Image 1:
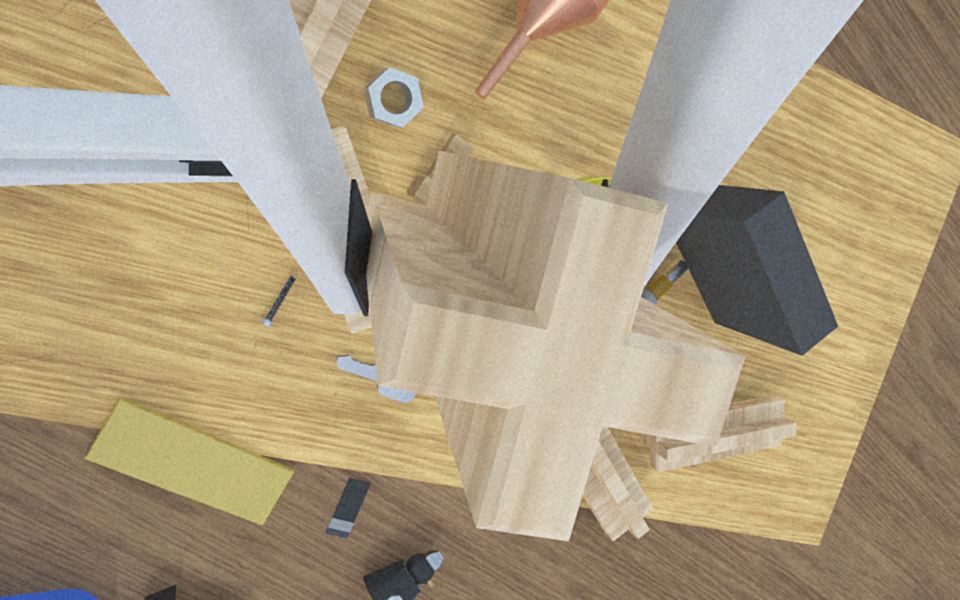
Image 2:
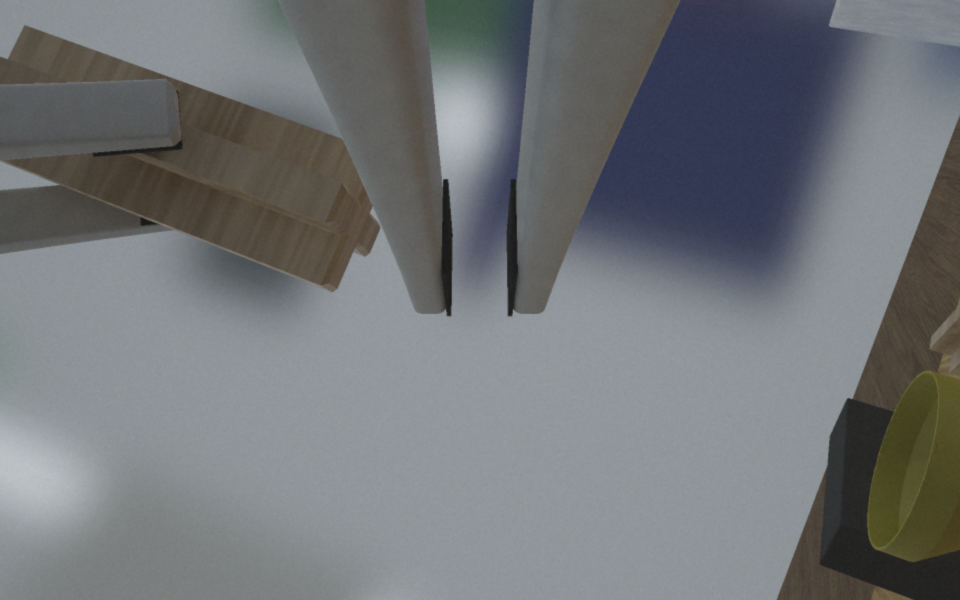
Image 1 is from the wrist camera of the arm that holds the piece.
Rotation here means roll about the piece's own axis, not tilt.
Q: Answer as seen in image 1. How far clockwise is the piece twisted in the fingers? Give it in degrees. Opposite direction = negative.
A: +14
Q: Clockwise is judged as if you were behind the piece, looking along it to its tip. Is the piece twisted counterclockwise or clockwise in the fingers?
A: Clockwise
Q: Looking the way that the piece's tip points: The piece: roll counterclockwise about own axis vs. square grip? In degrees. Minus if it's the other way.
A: -14
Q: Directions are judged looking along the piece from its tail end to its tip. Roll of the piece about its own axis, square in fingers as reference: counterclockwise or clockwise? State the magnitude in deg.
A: Clockwise, 14°
